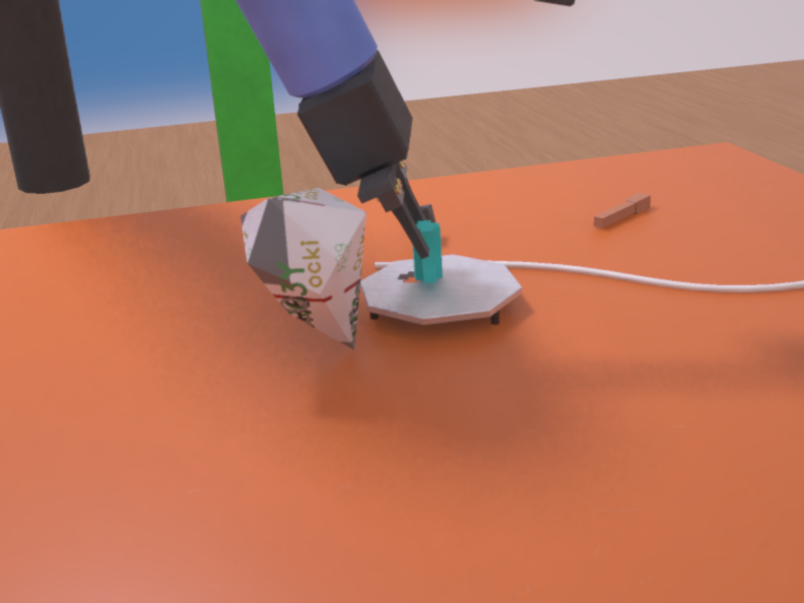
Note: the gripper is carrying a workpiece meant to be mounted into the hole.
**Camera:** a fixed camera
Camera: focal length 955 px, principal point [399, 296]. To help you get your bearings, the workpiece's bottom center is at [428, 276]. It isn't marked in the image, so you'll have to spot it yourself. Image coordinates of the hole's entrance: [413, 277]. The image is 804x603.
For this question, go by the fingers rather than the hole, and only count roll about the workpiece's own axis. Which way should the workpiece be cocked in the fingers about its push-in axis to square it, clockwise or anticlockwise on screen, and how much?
clockwise, 9.3°
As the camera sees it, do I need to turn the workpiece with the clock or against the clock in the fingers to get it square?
with
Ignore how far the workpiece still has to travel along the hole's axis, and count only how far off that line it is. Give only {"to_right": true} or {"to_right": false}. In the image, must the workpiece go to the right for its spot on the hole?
{"to_right": false}
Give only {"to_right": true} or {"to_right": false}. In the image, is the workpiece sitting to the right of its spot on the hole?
{"to_right": true}
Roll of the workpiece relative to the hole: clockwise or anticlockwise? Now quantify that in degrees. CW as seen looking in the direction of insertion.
17.9° anticlockwise
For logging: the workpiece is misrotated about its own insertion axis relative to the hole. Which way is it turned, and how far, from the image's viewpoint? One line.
counterclockwise 17.9 degrees
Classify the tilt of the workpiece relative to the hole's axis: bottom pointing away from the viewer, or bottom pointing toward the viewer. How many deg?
3.2° away
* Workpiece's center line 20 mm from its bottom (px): [426, 246]
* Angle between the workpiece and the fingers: 22.8°
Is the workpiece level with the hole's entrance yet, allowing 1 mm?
Yes
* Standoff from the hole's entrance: 0.07 cm
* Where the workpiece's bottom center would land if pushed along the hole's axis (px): [428, 277]
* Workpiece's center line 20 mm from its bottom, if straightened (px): [427, 245]
